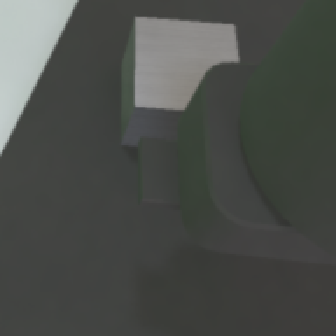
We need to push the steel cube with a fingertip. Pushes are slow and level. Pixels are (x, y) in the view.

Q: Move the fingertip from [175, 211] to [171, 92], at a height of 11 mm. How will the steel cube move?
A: It slides along with almost no turn.
